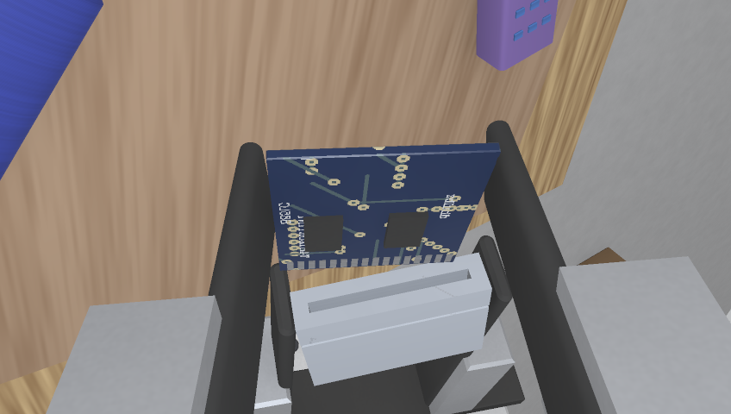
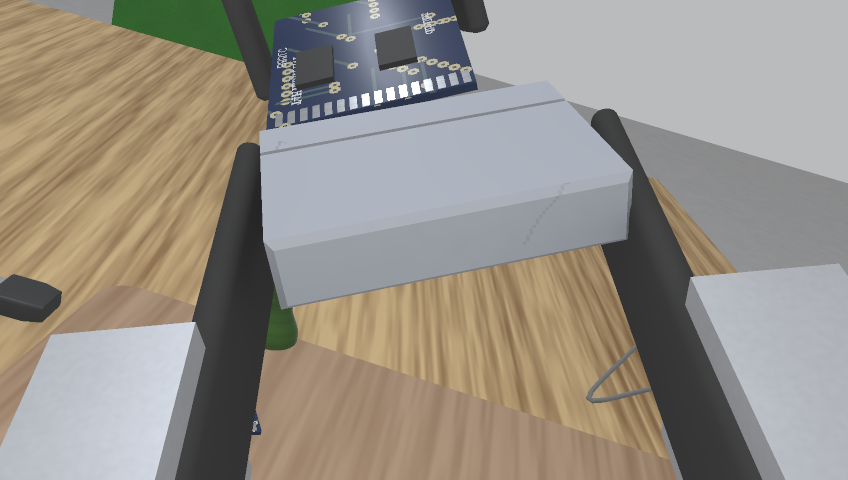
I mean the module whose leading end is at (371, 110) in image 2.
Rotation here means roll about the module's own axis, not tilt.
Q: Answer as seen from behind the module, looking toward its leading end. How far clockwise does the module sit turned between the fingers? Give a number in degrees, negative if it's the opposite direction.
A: -1
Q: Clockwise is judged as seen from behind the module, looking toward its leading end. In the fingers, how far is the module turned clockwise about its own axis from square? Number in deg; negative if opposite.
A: -1
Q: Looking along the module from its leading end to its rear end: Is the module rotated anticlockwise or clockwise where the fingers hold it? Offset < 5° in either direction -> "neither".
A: neither
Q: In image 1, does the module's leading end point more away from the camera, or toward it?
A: Away
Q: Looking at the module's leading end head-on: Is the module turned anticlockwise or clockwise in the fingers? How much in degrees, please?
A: Clockwise, 1°
